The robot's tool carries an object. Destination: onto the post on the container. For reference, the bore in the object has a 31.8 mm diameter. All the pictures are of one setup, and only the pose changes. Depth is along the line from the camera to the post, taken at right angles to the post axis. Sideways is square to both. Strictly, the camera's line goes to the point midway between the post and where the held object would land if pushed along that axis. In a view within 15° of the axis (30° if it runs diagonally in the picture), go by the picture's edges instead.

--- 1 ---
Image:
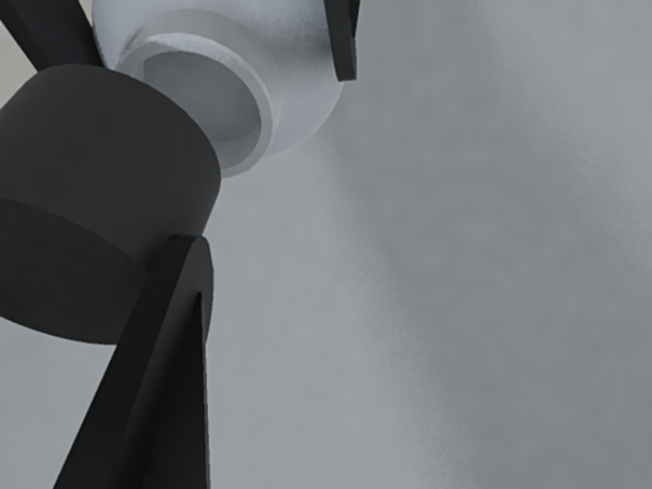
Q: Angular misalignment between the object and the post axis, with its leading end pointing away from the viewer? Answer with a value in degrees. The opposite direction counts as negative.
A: -7.1
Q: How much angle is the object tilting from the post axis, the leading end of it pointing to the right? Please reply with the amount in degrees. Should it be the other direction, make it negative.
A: +1.2

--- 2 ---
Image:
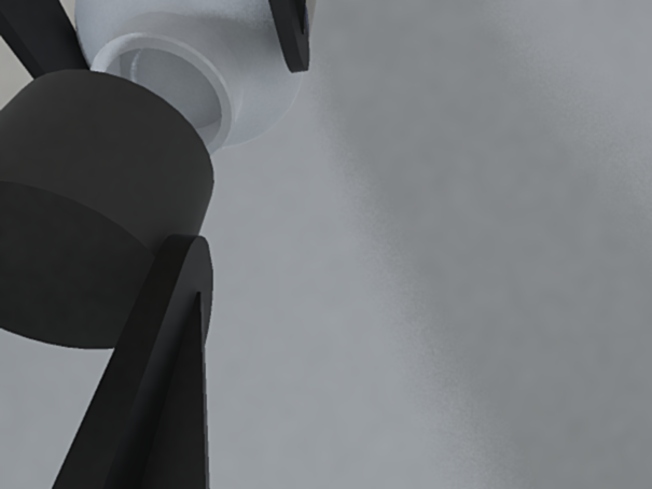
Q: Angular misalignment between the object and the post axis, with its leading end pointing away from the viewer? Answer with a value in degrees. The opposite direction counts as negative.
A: -0.2
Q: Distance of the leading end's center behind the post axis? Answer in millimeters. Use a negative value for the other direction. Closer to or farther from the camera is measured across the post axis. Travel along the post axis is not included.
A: -3.1
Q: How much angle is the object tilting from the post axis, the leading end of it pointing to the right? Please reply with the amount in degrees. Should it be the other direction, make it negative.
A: +0.1

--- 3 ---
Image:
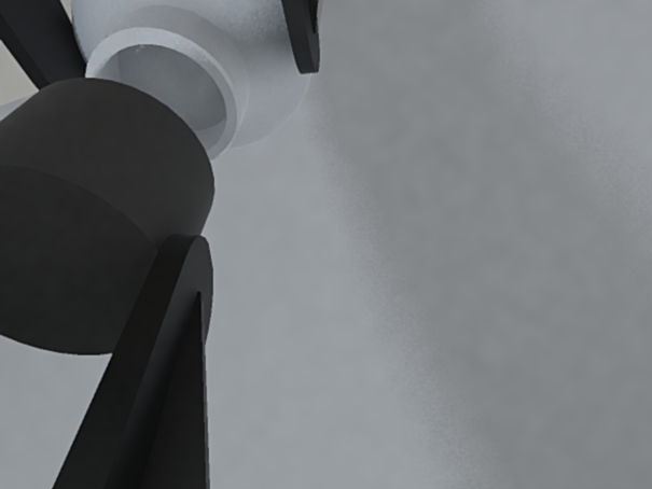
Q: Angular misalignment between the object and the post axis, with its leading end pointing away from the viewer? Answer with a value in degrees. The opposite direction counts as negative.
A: +5.3
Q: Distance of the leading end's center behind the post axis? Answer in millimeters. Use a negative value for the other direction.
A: +3.0
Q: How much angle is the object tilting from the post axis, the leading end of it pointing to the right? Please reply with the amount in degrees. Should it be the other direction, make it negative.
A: +3.3

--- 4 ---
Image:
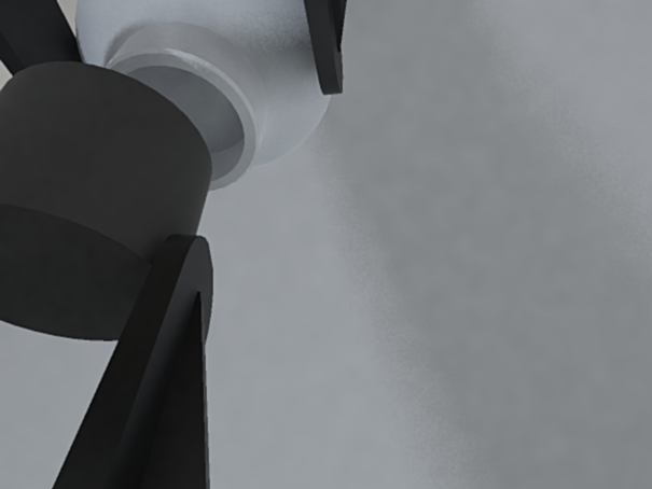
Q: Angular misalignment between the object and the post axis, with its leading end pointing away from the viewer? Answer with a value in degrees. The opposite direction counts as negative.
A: -6.5
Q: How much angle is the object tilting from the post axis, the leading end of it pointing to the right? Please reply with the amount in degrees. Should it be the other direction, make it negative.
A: -4.3

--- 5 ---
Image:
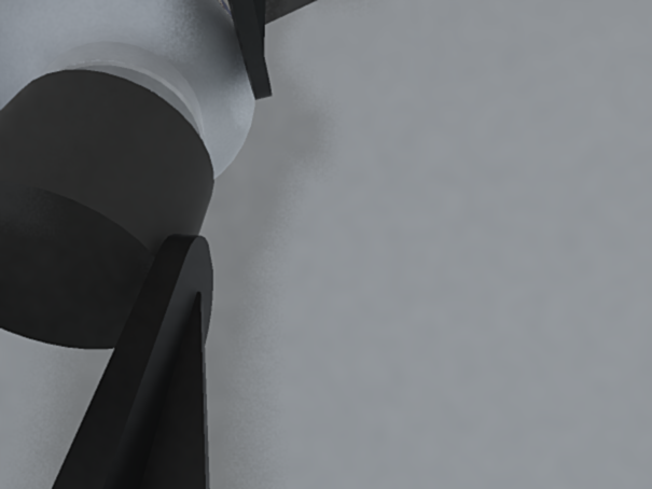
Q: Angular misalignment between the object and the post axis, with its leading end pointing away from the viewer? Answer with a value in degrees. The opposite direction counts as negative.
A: -13.6
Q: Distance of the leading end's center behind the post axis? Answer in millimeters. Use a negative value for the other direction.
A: -0.1
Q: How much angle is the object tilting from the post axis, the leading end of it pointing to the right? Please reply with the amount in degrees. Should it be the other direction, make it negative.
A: +12.3

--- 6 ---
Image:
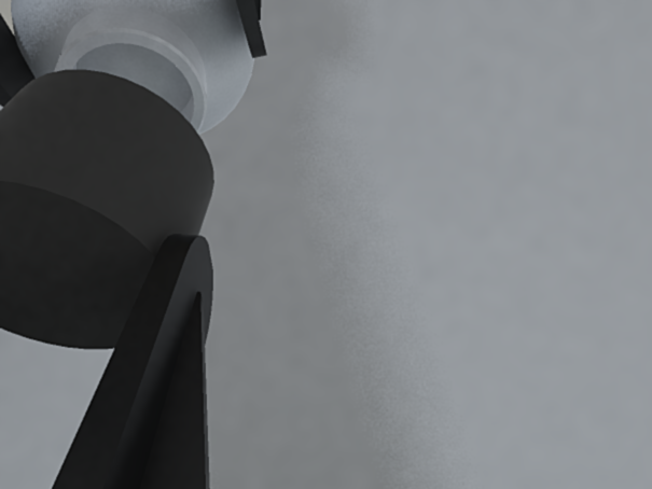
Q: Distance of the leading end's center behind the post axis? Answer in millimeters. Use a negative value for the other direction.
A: -3.7
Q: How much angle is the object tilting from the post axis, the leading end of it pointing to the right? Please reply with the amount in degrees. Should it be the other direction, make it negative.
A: +12.9
